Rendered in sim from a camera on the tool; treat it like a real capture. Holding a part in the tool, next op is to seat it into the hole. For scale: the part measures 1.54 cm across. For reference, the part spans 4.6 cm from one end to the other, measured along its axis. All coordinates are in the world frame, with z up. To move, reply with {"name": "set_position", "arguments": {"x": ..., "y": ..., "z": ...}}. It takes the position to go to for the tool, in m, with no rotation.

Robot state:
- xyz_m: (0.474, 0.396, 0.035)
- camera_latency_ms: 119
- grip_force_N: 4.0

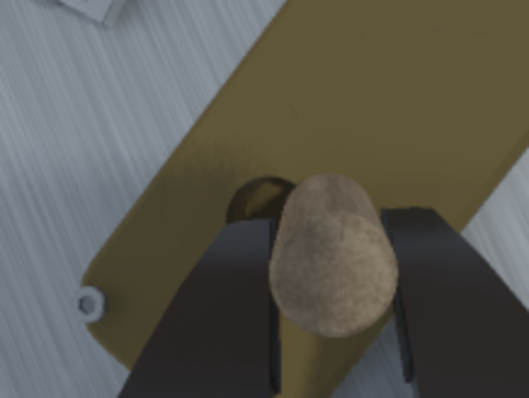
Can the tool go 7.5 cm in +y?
{"name": "set_position", "arguments": {"x": 0.474, "y": 0.471, "z": 0.035}}
